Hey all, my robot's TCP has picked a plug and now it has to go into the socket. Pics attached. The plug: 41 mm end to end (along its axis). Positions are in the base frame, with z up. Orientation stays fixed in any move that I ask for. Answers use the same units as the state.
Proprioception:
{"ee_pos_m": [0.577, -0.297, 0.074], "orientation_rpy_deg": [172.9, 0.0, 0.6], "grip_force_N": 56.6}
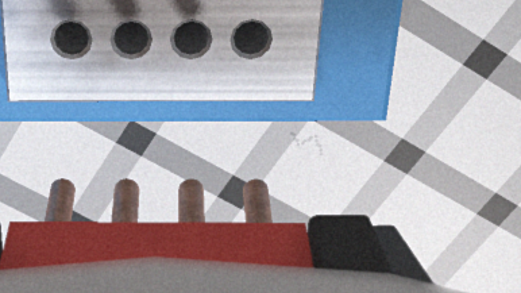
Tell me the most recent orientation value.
[172.9, 0.0, 0.6]
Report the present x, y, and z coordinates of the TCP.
[0.577, -0.297, 0.074]
